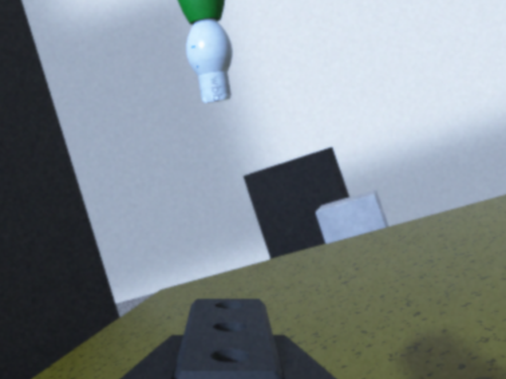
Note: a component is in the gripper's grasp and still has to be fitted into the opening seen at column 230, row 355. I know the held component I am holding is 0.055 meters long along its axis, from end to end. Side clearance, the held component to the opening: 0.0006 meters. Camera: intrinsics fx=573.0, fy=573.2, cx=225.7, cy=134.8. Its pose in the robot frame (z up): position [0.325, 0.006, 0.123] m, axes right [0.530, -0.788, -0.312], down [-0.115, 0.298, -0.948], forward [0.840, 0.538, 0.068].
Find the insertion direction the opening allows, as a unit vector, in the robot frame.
[-0.15, 0.28, -0.95]

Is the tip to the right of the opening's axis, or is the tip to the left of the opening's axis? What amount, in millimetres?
Left, 4 mm

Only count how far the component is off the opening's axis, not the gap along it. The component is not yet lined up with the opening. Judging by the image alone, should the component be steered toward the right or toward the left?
Toward the right

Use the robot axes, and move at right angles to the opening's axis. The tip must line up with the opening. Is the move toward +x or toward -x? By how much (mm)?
-x, 12 mm

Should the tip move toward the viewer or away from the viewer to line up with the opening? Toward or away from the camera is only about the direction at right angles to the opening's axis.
Toward

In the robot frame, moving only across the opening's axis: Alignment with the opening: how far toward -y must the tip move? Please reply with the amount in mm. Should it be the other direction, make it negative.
12

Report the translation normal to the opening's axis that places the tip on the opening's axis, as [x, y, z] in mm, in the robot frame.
[-12.0, -12.1, -1.6]

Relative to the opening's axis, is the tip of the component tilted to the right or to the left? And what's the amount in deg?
Right, 8.5°
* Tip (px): (217, 101)
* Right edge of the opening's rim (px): (249, 355)
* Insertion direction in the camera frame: [0.00, 1.00, -0.04]
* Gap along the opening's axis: 69 mm
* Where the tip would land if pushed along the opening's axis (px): (217, 336)
